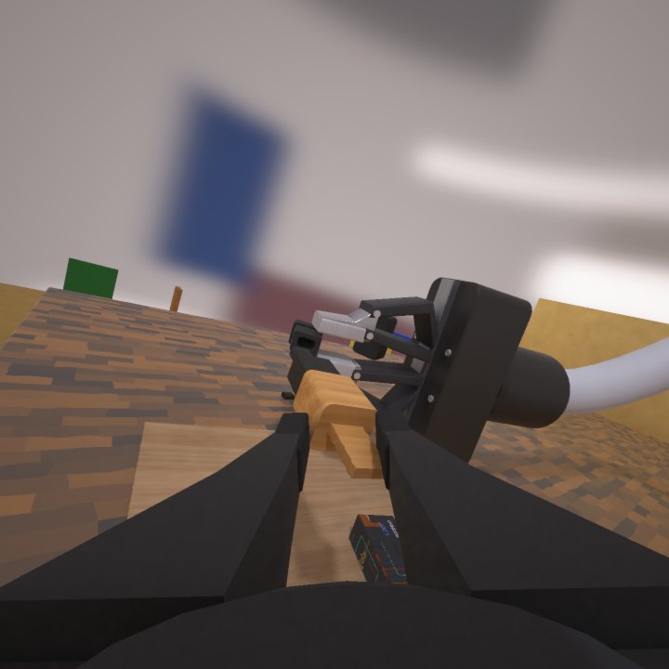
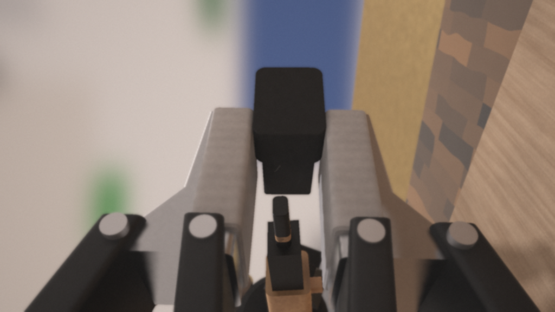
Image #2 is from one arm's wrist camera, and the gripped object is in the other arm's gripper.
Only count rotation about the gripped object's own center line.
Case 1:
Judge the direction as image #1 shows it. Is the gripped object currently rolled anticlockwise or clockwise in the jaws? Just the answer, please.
clockwise

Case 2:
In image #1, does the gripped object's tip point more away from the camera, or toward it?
away

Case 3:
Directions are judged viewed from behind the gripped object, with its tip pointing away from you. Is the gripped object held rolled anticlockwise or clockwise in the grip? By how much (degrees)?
clockwise, 24 deg

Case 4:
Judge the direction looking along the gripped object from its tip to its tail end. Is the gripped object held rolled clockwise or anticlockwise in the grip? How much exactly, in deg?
anticlockwise, 24 deg
